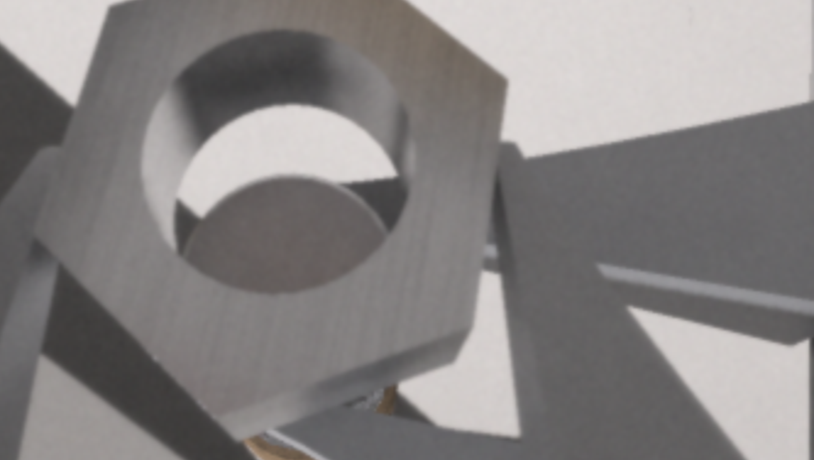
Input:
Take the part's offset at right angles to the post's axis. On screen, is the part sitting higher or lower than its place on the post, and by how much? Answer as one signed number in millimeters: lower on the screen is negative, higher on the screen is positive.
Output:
+6.7 mm
